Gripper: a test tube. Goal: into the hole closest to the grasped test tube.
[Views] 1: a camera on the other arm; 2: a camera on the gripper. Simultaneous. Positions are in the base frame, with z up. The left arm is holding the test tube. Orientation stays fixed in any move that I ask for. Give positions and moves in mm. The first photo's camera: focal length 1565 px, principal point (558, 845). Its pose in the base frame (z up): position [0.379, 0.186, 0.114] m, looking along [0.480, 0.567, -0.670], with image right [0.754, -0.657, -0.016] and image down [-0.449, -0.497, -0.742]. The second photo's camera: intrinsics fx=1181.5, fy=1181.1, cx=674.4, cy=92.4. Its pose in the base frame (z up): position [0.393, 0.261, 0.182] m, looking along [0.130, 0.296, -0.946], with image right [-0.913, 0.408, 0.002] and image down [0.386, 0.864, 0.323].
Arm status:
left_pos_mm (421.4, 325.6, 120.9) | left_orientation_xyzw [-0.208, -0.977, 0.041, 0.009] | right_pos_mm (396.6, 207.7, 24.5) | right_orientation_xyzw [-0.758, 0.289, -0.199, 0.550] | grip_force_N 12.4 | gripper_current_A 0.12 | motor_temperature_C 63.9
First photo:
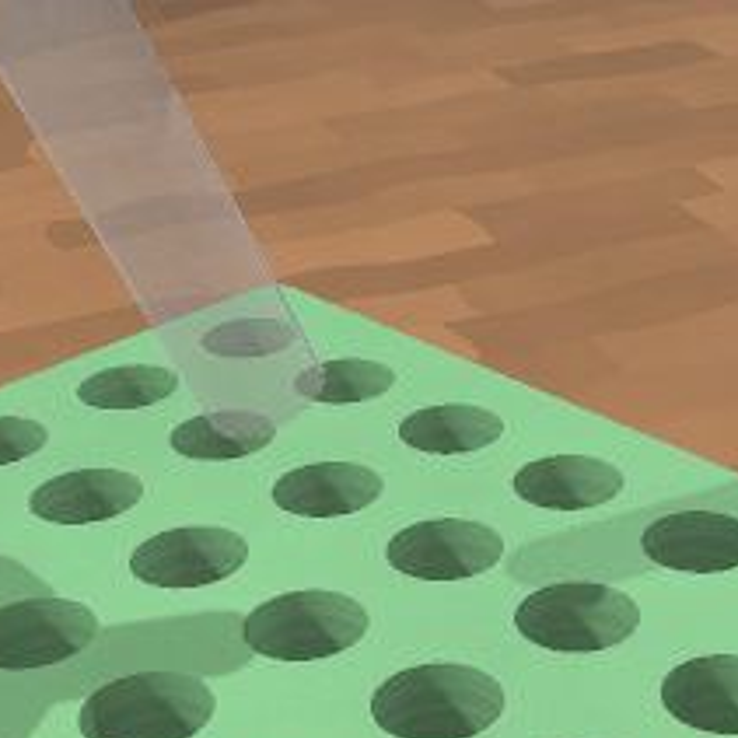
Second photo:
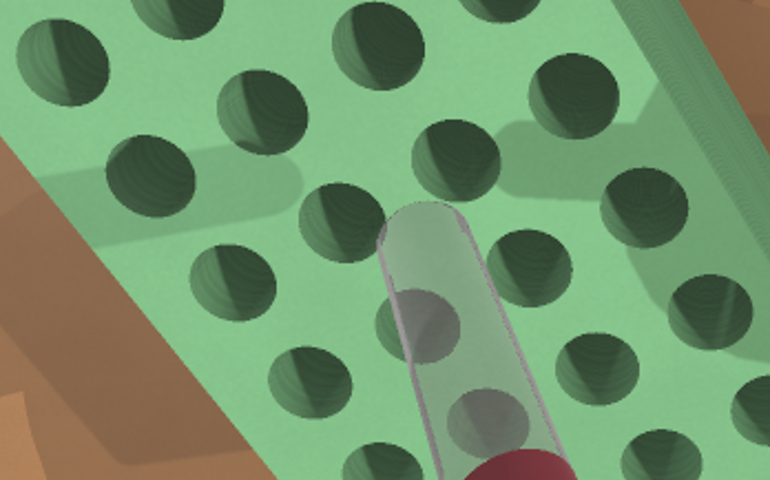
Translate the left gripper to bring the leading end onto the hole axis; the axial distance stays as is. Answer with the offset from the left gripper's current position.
(-0.3, -0.6, 0.0)
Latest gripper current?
0.12 A
